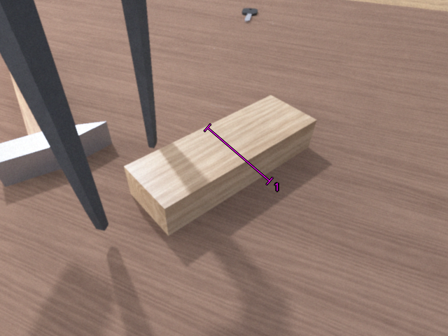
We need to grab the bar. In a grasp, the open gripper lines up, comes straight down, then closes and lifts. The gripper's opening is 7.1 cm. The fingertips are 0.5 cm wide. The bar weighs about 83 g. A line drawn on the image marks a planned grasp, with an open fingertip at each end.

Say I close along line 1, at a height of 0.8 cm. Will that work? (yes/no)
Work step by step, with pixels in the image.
Open fingertips: (207, 127) and (269, 181)
Way in: clear.
The fingers overlap it by 1.6 cm from their tips.
Width at the pads: 4.3 cm
Once gripped, the pads press on it about 5° from head-on.
Weight: about 83 g
Center of mass: (226, 155), 1.1 cm horizontally from the middle of where it's gripped
The pads can hold that.
Answer: yes
